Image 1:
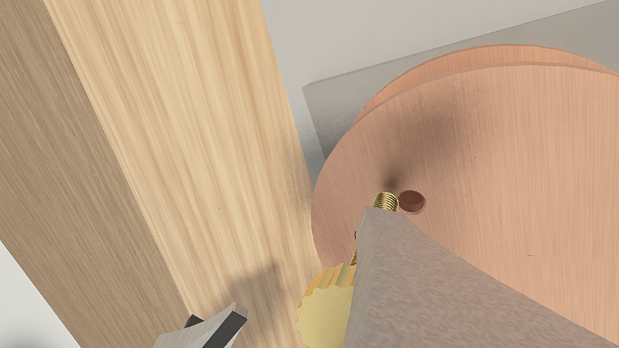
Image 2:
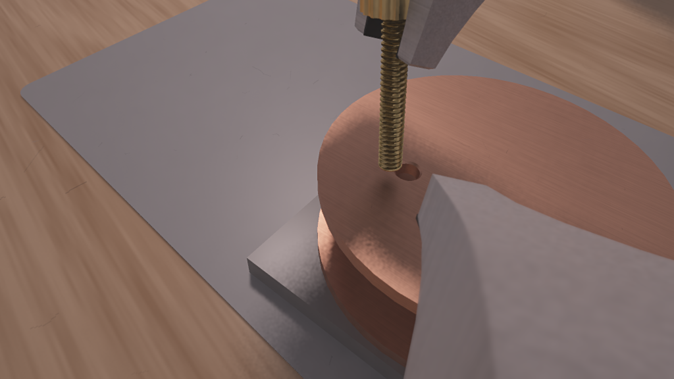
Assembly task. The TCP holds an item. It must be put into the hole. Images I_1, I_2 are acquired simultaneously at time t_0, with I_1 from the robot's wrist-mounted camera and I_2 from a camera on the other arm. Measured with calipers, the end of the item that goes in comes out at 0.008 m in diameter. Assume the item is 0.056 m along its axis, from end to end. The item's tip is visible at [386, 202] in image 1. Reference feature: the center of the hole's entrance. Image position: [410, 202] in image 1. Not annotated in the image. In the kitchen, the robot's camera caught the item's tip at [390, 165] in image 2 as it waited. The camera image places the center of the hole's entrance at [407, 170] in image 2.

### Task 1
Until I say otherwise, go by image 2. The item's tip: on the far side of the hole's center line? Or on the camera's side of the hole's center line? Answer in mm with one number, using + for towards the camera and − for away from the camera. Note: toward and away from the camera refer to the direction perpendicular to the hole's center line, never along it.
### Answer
4
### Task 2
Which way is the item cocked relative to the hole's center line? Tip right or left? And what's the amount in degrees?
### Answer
6 deg right
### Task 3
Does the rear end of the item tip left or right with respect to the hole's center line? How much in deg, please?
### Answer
6 deg left
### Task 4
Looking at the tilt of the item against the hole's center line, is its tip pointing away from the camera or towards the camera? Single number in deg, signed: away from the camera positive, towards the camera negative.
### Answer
-8
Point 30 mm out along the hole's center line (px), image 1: [399, 266]
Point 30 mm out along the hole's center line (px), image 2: [423, 97]
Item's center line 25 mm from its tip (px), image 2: [393, 96]
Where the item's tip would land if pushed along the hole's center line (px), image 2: [388, 175]
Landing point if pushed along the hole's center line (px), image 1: [388, 194]
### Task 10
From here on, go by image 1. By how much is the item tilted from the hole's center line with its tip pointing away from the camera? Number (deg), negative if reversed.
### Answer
10
